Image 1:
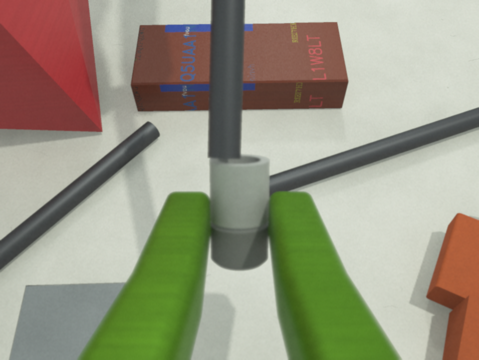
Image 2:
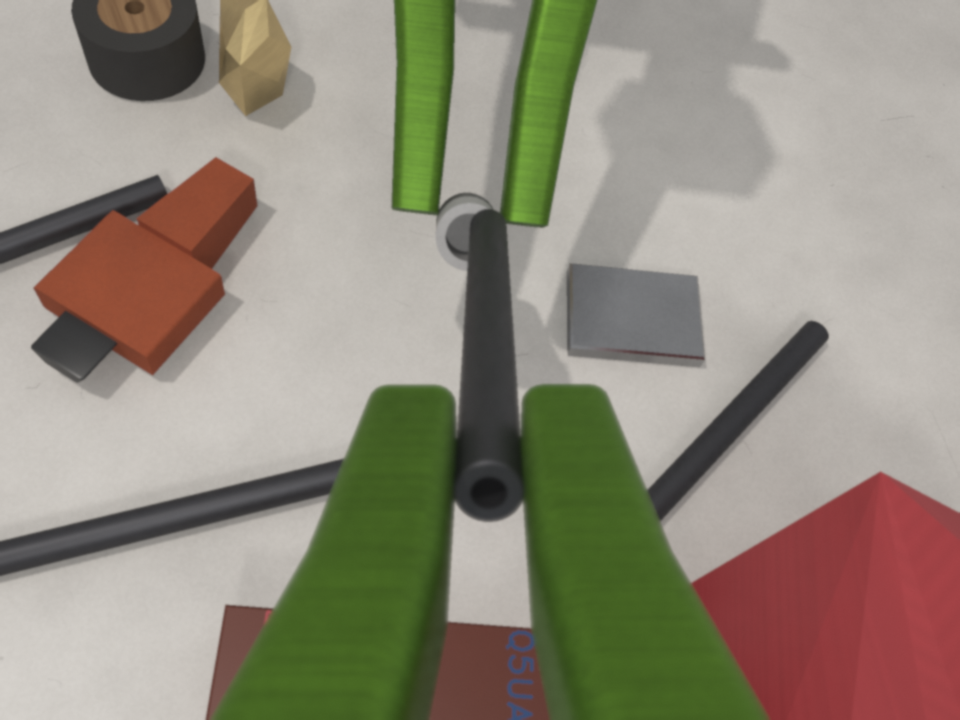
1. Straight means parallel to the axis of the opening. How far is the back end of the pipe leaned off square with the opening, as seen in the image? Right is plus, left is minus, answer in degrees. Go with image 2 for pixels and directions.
-3°
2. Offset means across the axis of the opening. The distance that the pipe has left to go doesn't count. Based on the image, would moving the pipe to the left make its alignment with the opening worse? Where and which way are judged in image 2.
No
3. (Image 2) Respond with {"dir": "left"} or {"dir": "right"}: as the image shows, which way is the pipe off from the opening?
{"dir": "right"}
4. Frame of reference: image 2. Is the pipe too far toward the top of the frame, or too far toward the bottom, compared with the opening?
Too far toward the top
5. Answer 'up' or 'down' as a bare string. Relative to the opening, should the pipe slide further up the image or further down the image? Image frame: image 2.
down
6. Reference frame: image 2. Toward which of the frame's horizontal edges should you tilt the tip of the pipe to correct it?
Toward the bottom edge
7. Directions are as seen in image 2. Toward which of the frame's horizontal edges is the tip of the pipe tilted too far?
Toward the top edge
